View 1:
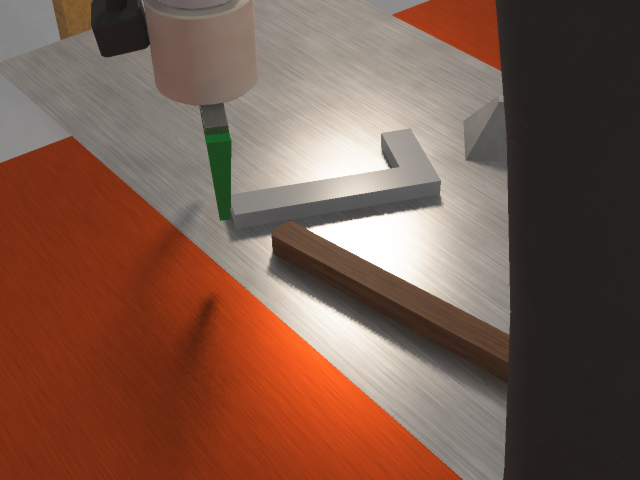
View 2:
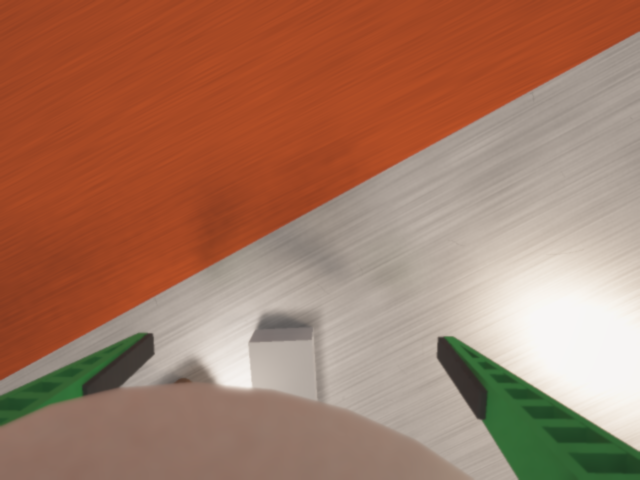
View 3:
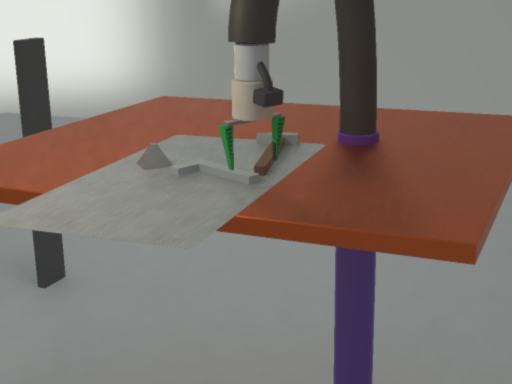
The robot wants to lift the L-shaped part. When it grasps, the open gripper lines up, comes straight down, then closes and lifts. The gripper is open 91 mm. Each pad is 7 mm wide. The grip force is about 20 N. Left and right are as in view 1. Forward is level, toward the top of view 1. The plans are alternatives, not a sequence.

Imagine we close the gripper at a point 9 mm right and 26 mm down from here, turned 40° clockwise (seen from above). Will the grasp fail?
Yes.

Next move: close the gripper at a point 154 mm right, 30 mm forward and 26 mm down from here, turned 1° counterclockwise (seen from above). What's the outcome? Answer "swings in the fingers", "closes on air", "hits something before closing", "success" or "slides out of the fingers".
hits something before closing

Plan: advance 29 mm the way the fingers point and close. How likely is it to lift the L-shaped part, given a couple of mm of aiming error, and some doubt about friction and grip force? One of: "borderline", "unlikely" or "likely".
unlikely

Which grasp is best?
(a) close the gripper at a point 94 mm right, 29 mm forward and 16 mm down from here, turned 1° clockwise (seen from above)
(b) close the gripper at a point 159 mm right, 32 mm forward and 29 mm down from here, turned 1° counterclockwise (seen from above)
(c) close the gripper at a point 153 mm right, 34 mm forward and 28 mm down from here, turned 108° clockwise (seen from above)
(c)

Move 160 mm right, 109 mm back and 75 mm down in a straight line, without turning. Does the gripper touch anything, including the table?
Yes
